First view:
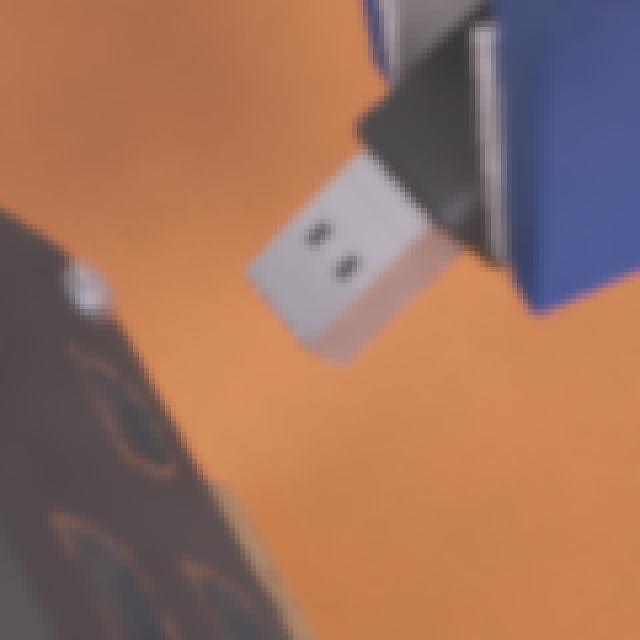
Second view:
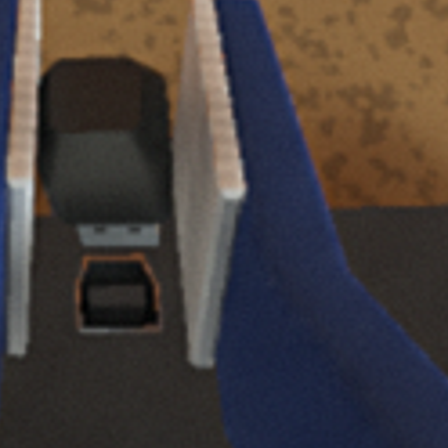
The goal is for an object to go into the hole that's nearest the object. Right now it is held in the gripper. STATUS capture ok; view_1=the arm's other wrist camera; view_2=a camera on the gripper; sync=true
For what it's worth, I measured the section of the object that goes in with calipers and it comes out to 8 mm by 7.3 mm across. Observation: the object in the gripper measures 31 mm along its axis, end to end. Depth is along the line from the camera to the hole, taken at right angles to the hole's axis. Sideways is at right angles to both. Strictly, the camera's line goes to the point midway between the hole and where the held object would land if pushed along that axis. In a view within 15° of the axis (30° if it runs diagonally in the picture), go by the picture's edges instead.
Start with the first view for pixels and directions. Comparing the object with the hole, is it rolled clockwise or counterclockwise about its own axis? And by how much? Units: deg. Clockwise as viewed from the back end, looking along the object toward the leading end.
clockwise, 5°
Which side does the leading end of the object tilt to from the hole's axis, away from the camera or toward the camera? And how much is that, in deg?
away, 1°
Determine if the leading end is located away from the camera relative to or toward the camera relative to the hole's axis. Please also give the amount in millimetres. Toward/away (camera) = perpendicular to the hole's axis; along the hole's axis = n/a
away, 3.6 mm
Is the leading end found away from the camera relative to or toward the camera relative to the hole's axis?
away
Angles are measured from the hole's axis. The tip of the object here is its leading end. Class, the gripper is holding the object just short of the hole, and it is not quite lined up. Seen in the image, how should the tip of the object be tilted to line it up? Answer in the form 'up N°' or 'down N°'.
up 10°
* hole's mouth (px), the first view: [128, 417]
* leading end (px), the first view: [299, 325]
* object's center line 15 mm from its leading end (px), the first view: [456, 171]
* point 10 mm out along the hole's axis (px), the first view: [246, 332]
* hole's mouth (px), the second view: [117, 292]
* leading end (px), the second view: [121, 213]
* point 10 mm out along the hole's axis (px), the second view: [124, 258]
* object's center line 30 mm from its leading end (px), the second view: [95, 97]
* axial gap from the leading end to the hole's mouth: 12.5 mm
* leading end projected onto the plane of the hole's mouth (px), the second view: [113, 259]
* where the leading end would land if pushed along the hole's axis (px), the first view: [153, 429]
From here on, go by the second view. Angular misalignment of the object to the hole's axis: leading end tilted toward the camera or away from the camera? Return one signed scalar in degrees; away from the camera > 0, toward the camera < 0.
7
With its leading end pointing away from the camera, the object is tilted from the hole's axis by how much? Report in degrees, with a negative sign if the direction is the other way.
7
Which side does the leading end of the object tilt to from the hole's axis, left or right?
right
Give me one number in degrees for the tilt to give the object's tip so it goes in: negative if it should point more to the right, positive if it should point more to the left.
+7°
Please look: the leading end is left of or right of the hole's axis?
left
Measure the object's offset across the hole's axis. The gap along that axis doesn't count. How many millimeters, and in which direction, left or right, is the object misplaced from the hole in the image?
1.2 mm, left
